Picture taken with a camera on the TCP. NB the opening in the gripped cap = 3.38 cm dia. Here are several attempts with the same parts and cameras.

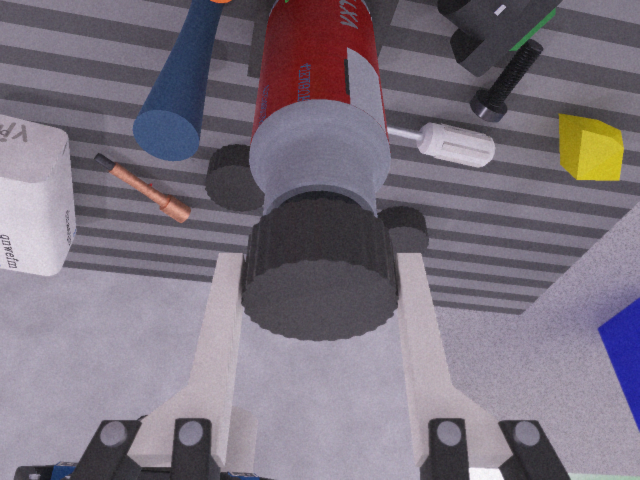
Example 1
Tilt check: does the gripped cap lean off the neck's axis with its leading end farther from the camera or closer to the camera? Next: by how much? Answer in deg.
0°
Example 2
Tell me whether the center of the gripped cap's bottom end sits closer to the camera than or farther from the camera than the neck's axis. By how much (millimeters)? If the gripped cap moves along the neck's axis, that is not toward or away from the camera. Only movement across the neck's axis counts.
0.0 mm
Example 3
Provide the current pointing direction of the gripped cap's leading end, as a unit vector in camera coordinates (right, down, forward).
[0.00, -0.78, 0.62]

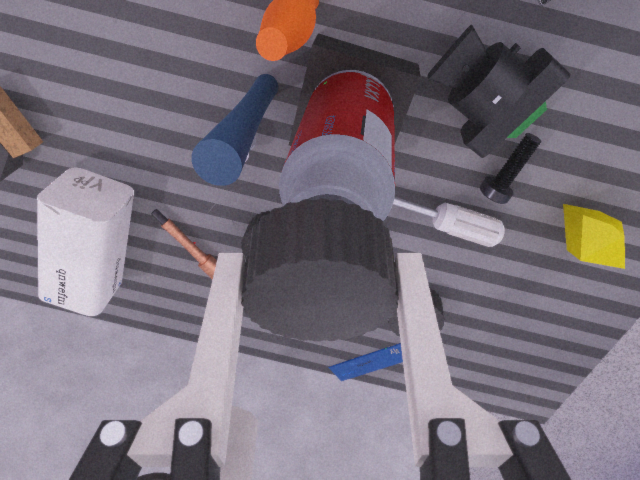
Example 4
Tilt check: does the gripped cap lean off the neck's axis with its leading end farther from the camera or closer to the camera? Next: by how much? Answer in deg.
14° closer
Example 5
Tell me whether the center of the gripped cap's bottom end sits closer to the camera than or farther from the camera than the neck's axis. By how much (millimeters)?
14.5 mm closer
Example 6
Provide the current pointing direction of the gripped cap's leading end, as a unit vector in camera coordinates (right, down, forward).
[0.00, -0.78, 0.62]

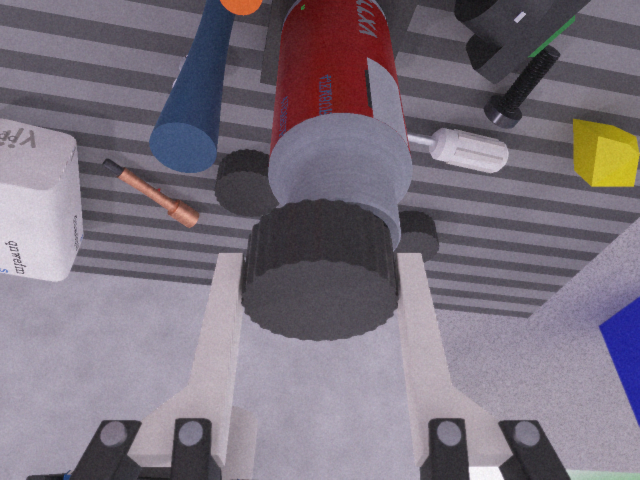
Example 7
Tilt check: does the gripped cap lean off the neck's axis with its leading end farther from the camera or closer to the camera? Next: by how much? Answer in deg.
0°
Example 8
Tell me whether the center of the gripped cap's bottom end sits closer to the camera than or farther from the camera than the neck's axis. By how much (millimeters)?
1.1 mm closer
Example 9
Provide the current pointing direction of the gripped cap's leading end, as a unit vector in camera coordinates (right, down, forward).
[0.00, -0.79, 0.62]

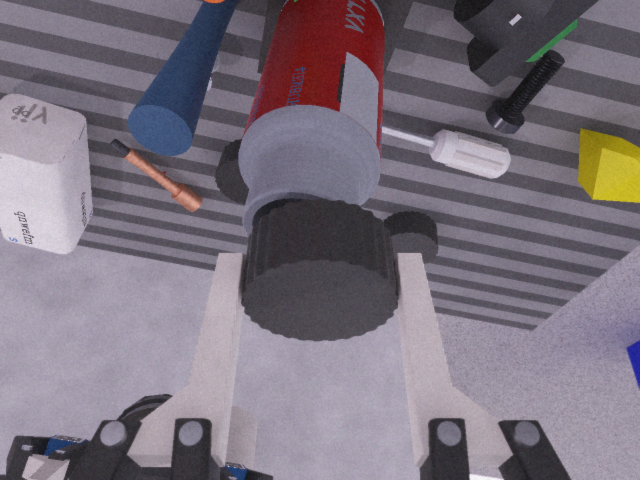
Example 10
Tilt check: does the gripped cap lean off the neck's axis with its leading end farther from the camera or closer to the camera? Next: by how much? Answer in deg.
1° farther
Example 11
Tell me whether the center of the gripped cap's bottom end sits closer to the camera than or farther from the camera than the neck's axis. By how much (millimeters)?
1.2 mm closer
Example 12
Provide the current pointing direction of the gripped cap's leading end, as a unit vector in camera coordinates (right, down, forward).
[0.00, -0.78, 0.62]
